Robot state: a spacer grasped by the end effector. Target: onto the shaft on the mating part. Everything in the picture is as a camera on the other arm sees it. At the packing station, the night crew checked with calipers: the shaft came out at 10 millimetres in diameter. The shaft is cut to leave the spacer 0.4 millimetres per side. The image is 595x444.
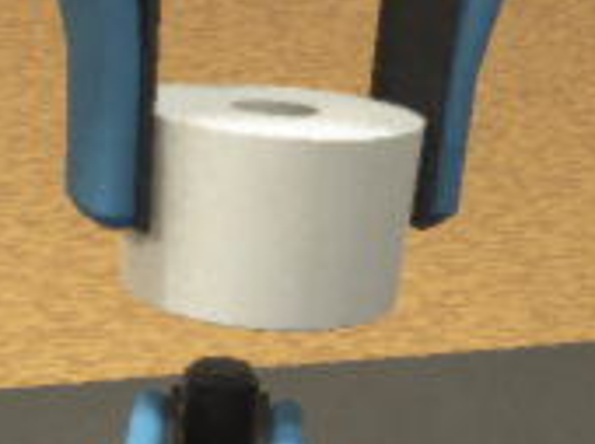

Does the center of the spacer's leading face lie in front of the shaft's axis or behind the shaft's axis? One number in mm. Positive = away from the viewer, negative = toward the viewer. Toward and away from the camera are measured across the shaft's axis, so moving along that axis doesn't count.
-0.6
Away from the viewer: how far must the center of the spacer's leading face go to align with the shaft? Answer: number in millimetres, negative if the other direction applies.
0.6
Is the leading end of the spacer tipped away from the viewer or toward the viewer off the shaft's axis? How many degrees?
away, 2°
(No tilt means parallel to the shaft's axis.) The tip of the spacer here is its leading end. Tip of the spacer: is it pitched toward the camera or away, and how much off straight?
Away, 2°
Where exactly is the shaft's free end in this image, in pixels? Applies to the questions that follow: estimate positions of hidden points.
[222, 365]
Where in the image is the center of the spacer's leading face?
[258, 286]
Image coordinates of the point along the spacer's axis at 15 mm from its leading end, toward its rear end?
[270, 164]
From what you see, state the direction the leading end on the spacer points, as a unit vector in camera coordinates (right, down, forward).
[-0.07, 0.88, 0.47]
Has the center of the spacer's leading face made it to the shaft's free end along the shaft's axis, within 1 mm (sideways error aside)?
no
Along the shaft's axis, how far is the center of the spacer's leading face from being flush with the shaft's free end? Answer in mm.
11.0 mm
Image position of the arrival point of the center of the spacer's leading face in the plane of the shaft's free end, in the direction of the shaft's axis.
[249, 369]
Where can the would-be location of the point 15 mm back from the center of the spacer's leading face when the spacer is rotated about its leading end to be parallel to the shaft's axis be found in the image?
[270, 163]
